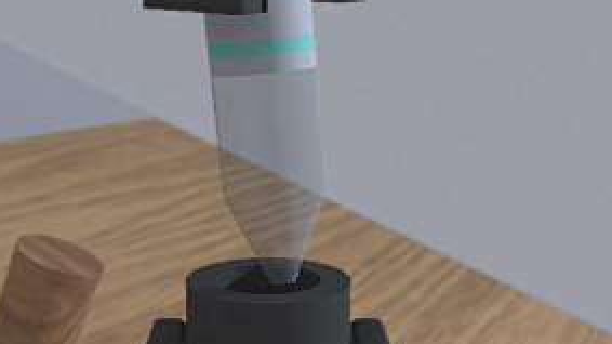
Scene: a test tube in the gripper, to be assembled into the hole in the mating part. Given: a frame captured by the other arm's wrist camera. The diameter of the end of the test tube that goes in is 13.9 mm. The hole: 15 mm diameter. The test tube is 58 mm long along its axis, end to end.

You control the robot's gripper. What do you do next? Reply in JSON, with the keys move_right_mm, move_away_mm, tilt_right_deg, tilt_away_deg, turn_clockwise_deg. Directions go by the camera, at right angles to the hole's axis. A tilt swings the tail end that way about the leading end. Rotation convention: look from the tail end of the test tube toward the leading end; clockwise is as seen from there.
{"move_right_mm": -2.1, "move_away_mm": 4.6, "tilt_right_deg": 5, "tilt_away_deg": -4, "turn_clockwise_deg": 0}
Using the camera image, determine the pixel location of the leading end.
(283, 281)
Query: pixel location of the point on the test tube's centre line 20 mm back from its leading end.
(269, 135)
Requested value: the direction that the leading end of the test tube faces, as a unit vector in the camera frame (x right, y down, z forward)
[0.10, 0.96, 0.28]
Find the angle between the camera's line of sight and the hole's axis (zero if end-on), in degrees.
74
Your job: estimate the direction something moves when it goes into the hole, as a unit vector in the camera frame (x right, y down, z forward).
[0.00, 0.94, 0.34]
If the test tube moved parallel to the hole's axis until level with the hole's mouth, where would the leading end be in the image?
(283, 288)
